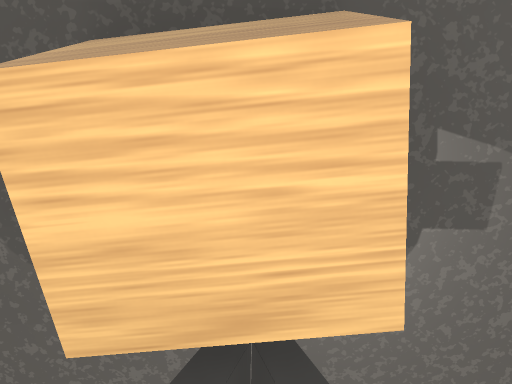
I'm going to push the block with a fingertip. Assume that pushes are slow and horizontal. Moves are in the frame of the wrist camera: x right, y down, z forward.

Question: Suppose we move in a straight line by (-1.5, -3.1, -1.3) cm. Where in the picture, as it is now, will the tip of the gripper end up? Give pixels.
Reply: (183, 204)

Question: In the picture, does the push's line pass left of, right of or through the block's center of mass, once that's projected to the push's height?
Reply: Left of it

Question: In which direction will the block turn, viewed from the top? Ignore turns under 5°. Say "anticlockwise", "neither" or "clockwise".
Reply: clockwise

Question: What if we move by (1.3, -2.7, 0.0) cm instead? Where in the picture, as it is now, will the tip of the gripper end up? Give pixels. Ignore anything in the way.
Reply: (302, 218)
